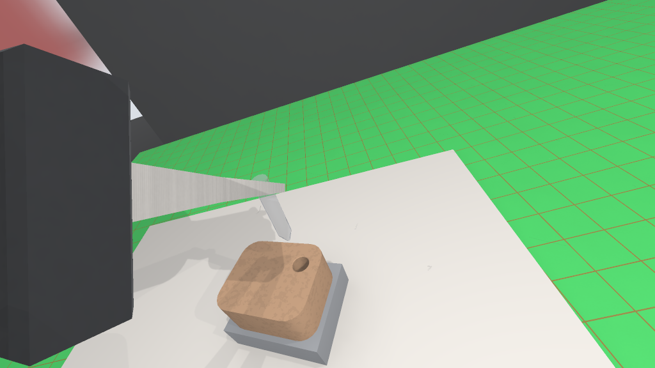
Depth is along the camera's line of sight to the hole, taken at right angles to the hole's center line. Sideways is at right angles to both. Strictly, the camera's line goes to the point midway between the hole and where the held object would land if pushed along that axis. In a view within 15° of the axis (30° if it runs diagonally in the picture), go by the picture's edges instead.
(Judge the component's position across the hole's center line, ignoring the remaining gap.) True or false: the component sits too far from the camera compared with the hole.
True
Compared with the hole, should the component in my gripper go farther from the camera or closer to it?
It should go closer to the camera.
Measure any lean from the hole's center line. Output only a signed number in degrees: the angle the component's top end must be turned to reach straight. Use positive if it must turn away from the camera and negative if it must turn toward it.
3
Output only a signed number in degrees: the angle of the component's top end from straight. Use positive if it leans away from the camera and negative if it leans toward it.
-3
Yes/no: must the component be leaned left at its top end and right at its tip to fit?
yes
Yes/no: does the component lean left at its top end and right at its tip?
no
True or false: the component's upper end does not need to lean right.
true
